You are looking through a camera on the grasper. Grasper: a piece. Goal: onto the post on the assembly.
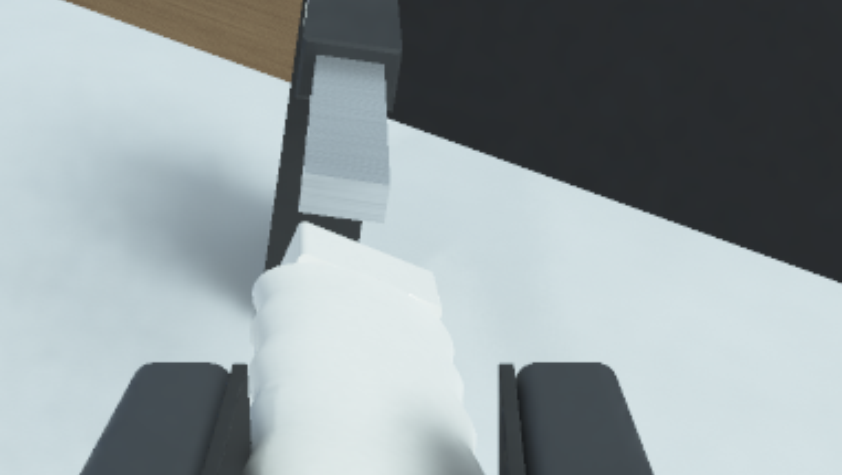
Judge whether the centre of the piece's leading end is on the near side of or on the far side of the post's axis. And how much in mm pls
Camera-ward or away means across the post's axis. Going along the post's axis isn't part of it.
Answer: near side, 2 mm
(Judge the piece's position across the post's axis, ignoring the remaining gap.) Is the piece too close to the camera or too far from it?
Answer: Too close
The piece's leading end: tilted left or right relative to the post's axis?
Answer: left
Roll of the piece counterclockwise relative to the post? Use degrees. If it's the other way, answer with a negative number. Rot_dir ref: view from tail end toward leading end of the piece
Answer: -15
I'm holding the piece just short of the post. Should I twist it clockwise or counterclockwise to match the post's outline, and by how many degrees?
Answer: Counterclockwise, 15 degrees.
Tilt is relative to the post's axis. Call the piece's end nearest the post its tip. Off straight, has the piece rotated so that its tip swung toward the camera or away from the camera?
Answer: Away from the camera
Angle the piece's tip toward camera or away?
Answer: toward
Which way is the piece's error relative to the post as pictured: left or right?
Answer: Right
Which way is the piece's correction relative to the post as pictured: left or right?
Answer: Left
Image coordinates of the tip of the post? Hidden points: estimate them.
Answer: x=344, y=198
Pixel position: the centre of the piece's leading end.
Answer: x=350, y=286
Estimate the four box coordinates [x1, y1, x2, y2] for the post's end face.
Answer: [298, 173, 390, 223]
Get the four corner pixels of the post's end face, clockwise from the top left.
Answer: x=303, y=173, x=390, y=185, x=384, y=223, x=298, y=211
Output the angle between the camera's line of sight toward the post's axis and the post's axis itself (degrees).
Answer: 21°
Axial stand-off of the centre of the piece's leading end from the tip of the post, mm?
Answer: 28 mm
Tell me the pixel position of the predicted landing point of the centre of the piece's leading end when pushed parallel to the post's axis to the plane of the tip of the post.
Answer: x=352, y=184
